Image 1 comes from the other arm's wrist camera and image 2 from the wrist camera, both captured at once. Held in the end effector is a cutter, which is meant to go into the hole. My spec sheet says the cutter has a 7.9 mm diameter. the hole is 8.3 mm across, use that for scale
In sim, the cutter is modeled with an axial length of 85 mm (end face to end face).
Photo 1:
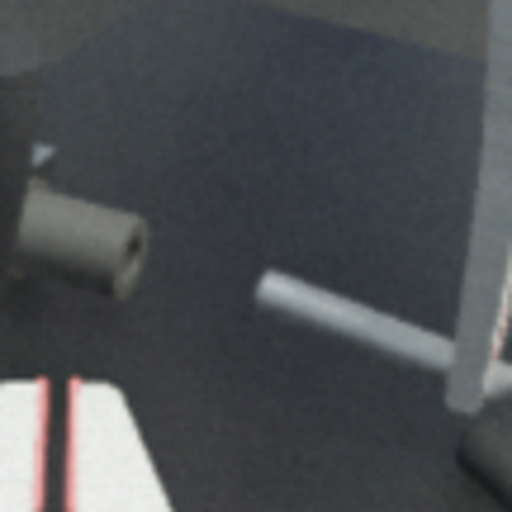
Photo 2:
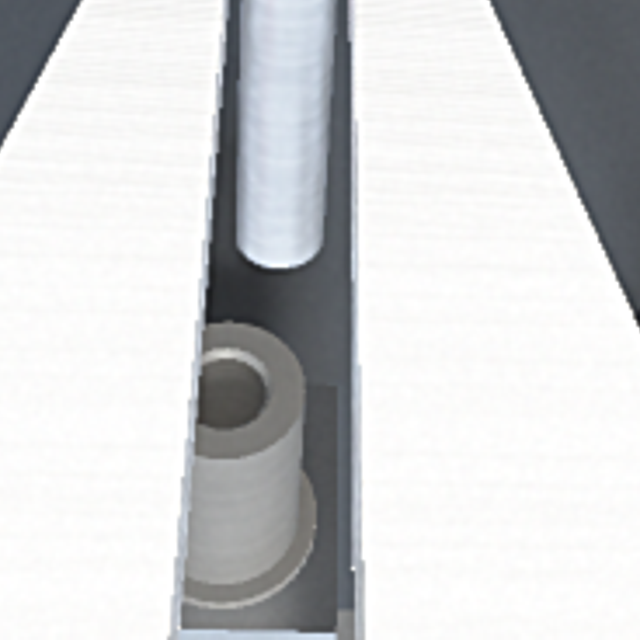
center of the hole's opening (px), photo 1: (131, 259)
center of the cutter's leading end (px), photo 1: (260, 289)
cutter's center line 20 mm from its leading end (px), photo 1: (360, 329)
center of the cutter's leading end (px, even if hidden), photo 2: (279, 242)
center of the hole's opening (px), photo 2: (225, 388)
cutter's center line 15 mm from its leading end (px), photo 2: (284, 112)
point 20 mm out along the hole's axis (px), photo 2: (226, 257)
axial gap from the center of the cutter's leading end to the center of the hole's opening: 27.5 mm
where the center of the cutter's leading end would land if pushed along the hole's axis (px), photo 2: (272, 426)
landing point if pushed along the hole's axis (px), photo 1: (124, 249)

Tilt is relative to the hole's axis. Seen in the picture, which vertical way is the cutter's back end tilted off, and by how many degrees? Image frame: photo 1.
Down, 5°

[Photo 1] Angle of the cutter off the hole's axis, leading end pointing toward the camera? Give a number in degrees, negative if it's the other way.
2

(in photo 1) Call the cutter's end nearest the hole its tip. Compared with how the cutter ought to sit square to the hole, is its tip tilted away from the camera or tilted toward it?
Toward it

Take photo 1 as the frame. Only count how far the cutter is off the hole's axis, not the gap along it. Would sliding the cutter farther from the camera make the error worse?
No

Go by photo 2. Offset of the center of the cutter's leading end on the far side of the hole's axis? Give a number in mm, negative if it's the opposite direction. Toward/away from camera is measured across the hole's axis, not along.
-4.4
